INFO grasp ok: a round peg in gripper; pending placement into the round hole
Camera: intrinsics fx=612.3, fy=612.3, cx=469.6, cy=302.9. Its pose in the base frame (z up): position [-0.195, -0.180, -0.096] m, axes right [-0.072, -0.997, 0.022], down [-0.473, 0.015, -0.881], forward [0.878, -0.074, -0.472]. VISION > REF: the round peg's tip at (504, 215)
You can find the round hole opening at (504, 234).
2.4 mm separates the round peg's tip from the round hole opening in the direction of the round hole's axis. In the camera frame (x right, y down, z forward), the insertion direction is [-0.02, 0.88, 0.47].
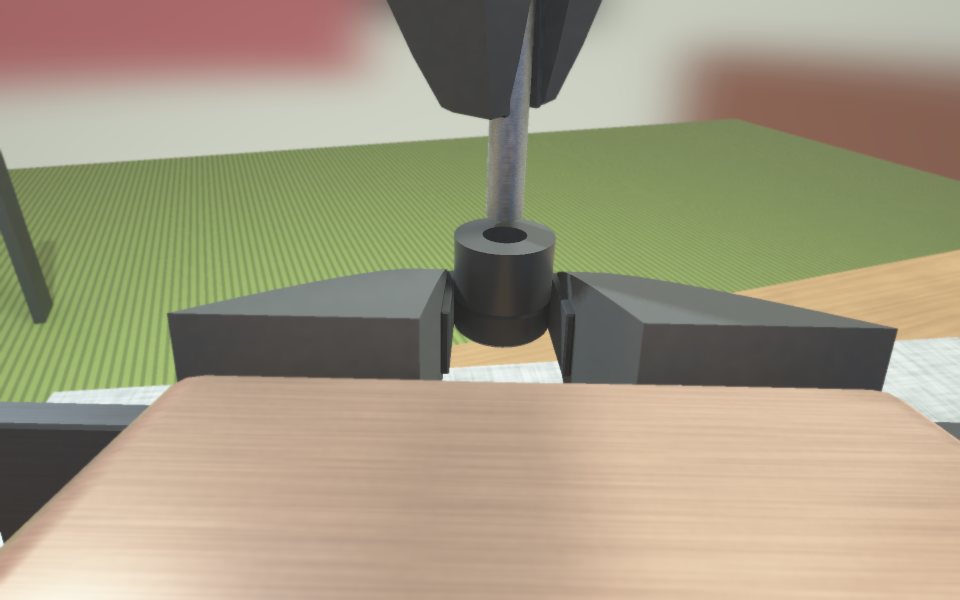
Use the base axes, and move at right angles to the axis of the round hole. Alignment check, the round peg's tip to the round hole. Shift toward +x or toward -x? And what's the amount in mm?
-x, 6.4 mm

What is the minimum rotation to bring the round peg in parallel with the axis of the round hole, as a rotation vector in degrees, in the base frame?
[0, 0, 0]

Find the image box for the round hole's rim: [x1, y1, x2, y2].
[482, 226, 527, 243]

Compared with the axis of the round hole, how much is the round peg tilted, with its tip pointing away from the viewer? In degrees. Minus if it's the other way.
0

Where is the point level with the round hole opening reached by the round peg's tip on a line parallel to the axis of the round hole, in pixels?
(503, 224)

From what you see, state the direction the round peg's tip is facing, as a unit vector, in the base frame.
[0.00, 0.00, -1.00]

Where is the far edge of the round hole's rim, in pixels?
(505, 226)

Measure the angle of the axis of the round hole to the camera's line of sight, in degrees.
68 degrees

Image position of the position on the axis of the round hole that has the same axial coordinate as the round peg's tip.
(505, 224)

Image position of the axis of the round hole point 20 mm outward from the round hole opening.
(508, 147)

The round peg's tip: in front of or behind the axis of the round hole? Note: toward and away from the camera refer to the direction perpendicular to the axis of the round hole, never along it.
Behind

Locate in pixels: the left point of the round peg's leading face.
(485, 214)

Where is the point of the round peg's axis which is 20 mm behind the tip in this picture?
(508, 129)

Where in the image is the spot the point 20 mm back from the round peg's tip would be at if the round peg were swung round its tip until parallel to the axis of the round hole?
(508, 129)

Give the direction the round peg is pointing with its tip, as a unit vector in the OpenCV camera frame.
[-0.02, 0.88, 0.47]
